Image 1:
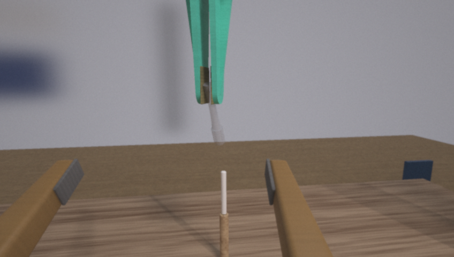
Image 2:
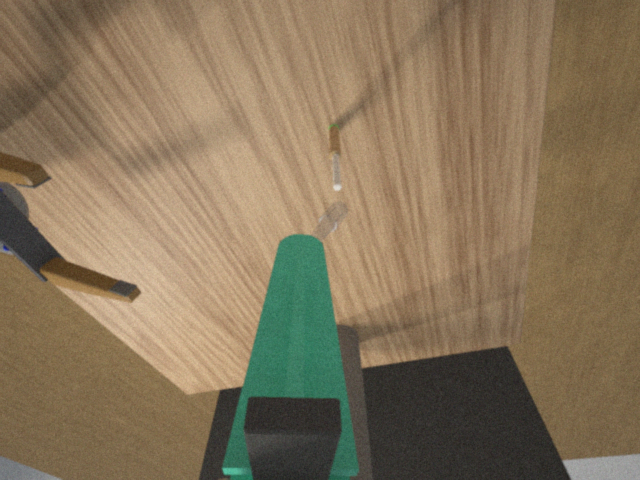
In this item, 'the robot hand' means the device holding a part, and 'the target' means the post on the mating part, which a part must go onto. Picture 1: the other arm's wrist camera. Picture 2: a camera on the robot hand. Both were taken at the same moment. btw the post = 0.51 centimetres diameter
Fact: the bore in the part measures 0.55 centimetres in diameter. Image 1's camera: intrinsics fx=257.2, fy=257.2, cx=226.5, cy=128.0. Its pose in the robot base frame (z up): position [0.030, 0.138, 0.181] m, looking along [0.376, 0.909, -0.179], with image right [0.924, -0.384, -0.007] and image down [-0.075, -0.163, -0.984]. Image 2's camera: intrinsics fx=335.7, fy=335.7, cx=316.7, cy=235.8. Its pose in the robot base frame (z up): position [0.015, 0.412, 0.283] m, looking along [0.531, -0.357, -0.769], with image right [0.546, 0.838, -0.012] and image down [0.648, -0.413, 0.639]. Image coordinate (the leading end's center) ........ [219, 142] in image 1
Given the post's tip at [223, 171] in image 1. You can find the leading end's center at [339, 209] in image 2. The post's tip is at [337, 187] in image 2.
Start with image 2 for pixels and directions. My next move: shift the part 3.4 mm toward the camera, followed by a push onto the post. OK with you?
Not yet. That move goes the wrong way. Swing the part's rear end 24.2° right and 6.7° away from the camera, pivoting on its leading end. Shift the part 3.4 mm away from the camera. Then slide it straight on.
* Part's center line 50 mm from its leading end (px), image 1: [210, 95]
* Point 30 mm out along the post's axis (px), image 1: [223, 141]
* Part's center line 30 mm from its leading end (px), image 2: [317, 236]
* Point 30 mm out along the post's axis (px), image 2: [339, 215]
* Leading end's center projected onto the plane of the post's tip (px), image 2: [337, 183]
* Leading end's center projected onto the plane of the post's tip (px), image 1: [220, 171]
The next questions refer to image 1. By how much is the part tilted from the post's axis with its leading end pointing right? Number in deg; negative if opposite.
8.7
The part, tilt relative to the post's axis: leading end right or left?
Right
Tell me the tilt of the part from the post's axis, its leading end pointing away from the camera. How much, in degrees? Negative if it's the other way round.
23.6
